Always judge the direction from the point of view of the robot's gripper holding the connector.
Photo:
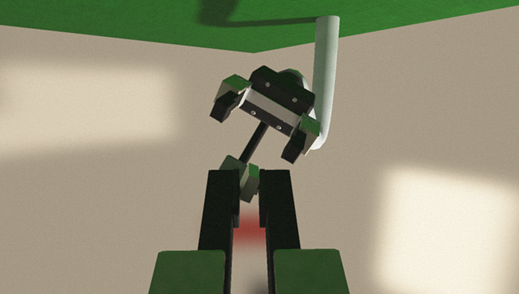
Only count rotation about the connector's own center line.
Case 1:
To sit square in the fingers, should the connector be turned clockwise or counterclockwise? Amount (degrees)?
Counterclockwise, 23°

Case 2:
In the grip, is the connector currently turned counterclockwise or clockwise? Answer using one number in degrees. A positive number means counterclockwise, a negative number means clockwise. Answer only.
-23
